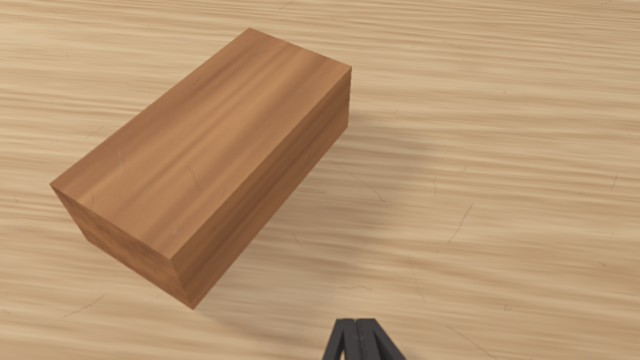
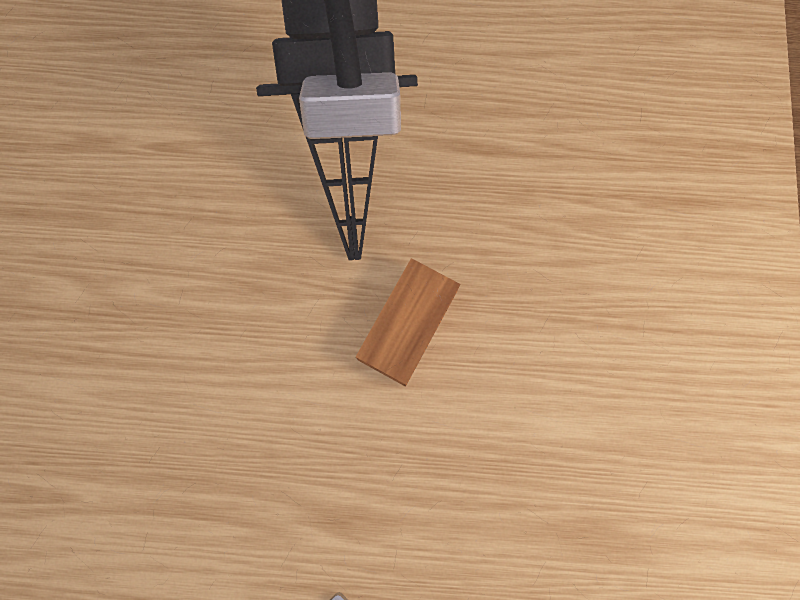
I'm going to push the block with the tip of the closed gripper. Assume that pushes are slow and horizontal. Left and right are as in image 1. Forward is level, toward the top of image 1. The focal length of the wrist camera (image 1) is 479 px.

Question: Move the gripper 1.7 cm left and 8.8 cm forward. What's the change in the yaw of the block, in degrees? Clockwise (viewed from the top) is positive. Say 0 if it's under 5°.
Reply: -27
